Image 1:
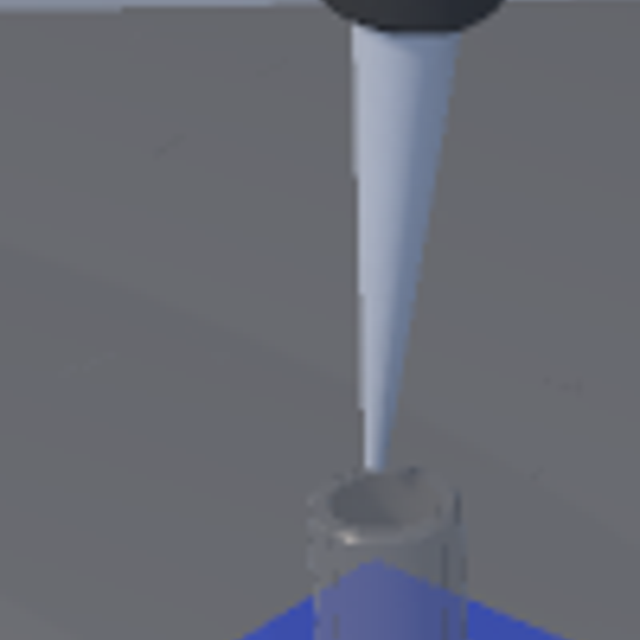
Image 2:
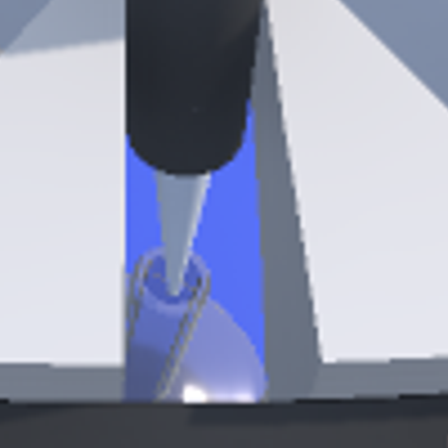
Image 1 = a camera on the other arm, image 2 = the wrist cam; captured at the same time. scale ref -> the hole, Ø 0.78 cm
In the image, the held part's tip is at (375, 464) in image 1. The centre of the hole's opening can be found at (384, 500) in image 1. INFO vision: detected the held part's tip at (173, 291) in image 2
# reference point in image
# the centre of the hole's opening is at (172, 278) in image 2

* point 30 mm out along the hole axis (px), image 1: (358, 105)
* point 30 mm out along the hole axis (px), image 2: (212, 157)
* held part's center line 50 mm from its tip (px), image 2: (191, 39)
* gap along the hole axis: 1 mm
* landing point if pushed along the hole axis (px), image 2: (172, 296)
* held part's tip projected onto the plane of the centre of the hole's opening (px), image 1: (376, 482)
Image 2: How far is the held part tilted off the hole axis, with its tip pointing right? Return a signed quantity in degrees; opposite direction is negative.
7
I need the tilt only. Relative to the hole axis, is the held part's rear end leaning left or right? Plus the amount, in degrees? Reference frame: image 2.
left, 7°
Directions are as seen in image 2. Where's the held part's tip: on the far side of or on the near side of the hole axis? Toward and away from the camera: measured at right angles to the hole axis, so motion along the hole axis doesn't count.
near side
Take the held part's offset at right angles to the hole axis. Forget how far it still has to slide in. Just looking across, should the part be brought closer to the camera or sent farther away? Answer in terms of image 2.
farther away
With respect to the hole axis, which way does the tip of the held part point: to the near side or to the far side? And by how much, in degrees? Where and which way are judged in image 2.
0°
